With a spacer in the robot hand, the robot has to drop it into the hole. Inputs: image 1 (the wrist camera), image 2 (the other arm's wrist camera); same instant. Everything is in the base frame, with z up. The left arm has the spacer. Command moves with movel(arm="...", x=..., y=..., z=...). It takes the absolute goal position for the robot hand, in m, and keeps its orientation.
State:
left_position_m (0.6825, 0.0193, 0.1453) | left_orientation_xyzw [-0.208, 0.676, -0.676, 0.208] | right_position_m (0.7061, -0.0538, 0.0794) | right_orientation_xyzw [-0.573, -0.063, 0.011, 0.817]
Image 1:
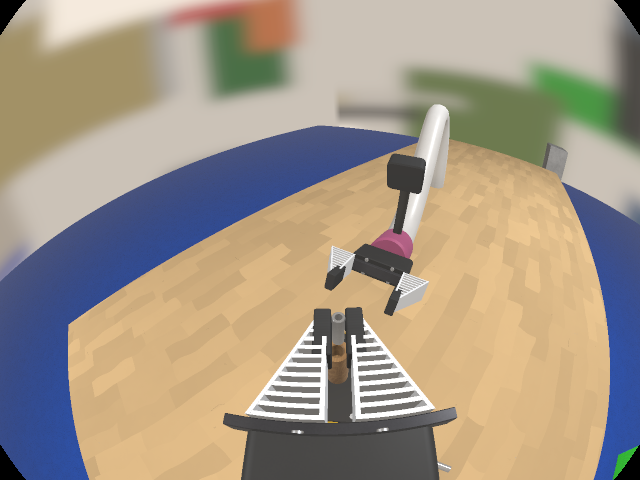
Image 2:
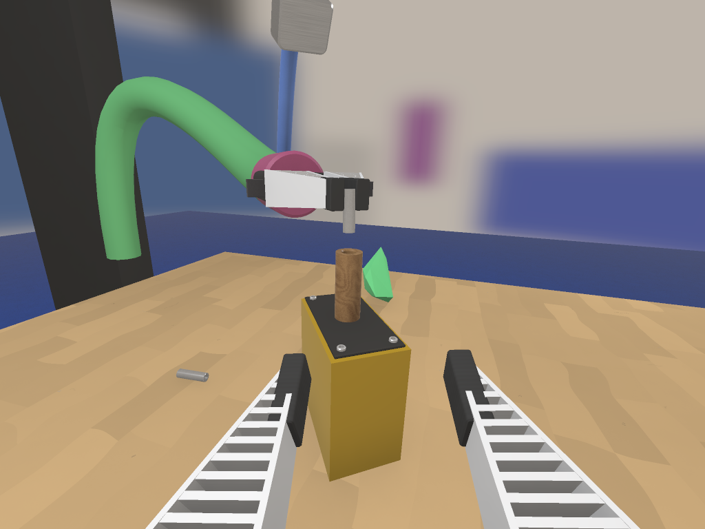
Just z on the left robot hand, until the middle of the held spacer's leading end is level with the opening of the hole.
movel(arm="left", x=0.6825, y=0.0193, z=0.1322)
